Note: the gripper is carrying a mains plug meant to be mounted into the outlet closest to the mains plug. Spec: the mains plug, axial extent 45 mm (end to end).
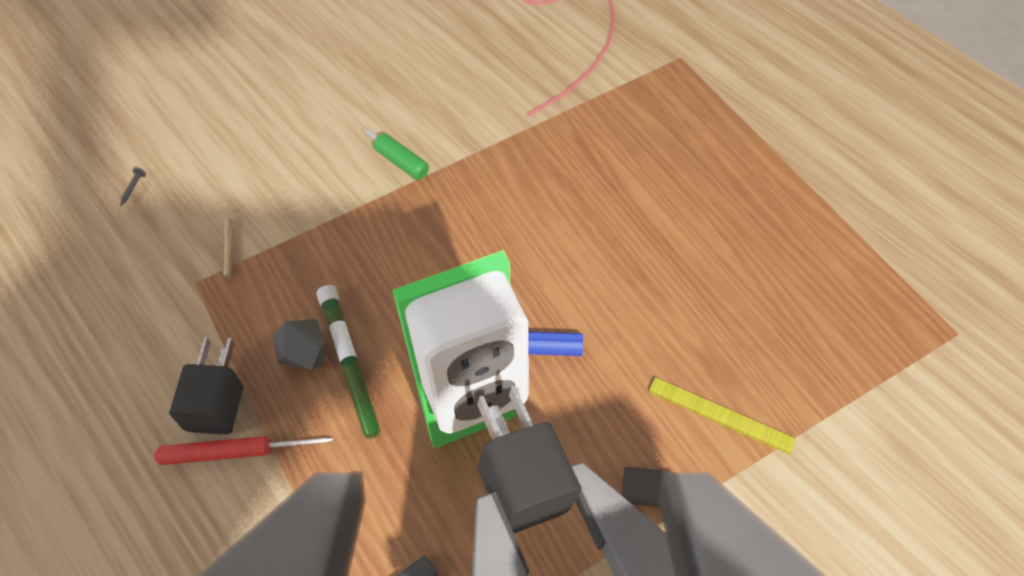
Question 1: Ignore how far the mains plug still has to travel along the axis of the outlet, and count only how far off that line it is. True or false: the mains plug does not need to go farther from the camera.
False
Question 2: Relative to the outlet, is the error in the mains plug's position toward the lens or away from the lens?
Toward the lens
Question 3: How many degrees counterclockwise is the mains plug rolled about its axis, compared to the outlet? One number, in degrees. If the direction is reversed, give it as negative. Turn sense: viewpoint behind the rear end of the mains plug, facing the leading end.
-9.9
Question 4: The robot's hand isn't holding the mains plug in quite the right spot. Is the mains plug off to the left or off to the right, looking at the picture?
It's off to the left.
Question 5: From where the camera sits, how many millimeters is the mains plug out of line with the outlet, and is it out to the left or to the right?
1.3 mm, to the left
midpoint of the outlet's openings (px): (481, 364)
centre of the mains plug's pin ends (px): (494, 400)
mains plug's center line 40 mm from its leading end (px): (537, 498)
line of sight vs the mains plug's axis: 68.1 degrees
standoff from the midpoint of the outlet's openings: 1.78 cm
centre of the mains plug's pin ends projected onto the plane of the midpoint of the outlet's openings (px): (476, 361)
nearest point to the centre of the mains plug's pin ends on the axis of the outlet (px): (498, 403)
